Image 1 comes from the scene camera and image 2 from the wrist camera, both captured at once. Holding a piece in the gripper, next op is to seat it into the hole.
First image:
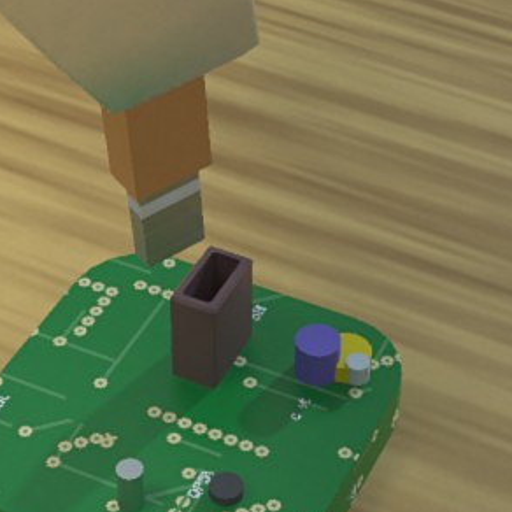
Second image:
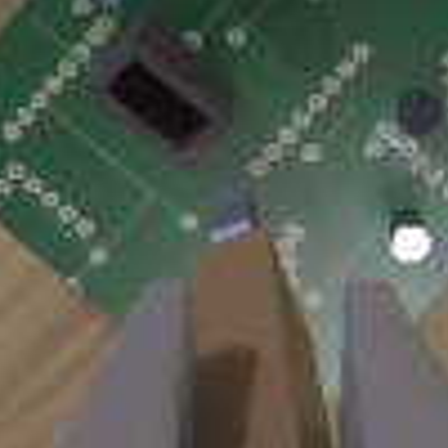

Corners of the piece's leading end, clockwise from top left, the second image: (210, 193), (244, 182), (276, 262), (243, 273)
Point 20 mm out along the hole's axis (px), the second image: (137, 170)

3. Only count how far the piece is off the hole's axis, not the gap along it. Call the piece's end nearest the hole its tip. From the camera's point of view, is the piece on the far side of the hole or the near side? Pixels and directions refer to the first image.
The near side

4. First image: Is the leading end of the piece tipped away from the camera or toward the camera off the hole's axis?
Away
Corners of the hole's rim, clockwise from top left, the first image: (213, 251), (241, 260), (210, 303), (181, 294)
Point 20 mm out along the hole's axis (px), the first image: (210, 155)
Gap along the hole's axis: 13 mm
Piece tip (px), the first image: (170, 246)
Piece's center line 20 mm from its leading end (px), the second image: (256, 339)
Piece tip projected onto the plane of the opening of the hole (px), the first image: (172, 326)

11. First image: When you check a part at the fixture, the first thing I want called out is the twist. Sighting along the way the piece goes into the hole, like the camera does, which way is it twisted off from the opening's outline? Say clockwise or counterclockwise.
clockwise

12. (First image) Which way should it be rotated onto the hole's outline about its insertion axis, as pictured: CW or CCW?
CCW
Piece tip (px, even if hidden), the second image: (243, 228)

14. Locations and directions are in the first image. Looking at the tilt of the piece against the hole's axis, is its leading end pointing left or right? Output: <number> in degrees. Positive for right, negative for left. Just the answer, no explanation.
3

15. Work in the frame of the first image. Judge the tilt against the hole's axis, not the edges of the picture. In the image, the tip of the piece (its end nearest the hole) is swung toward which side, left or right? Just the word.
right
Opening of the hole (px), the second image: (158, 106)
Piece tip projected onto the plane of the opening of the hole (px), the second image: (247, 181)
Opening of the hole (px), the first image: (211, 277)

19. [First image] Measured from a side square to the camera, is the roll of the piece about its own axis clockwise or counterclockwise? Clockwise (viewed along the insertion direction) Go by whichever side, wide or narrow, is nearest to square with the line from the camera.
Counterclockwise
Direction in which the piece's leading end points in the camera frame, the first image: [0.05, 0.71, 0.71]

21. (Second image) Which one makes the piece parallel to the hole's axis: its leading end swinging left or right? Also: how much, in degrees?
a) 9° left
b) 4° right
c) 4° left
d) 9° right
b
